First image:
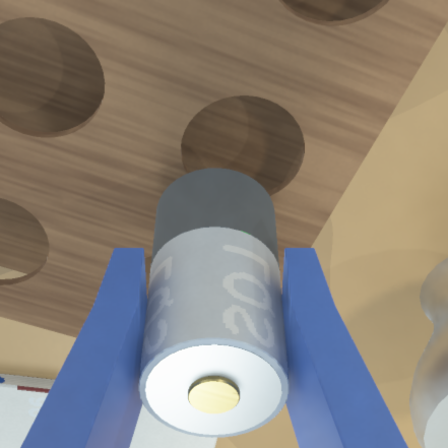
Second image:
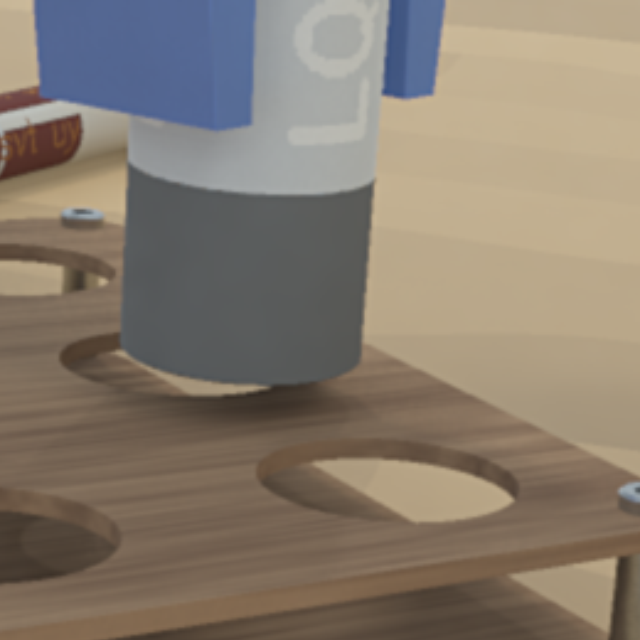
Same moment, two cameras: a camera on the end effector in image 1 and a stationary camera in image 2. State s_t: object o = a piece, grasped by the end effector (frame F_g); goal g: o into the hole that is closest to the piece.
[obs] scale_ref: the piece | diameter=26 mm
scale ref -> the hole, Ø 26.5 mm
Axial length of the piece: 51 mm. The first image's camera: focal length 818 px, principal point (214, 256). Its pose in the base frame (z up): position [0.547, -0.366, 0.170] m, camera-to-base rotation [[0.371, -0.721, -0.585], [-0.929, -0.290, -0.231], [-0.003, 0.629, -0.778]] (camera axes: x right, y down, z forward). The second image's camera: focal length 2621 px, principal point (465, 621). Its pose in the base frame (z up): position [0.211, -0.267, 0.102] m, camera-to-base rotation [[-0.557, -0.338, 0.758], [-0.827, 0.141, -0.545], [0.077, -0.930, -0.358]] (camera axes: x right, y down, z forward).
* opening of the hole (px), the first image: (242, 151)

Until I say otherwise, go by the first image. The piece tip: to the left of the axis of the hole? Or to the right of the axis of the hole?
left

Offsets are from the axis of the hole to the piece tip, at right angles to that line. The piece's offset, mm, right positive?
-6.1 mm
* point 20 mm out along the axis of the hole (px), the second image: (184, 186)
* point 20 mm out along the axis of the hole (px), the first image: (245, 205)
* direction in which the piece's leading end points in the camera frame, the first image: [0.01, -0.64, 0.77]
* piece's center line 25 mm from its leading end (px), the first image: (214, 293)
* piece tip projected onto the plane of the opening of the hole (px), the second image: (238, 397)
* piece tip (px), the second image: (240, 352)

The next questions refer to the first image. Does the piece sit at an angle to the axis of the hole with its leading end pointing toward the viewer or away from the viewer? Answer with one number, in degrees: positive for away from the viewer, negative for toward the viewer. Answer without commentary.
-1
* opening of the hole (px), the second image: (177, 361)

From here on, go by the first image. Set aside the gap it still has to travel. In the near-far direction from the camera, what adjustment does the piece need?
Move it nearer the camera.

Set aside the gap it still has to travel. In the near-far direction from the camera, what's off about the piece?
It's too far from the camera.
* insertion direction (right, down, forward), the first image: [0.00, -0.63, 0.78]
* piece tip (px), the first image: (215, 216)
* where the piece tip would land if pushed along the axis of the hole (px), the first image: (215, 203)

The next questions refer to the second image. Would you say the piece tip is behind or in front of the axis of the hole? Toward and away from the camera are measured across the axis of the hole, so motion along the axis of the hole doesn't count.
in front

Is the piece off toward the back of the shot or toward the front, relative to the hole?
Toward the front
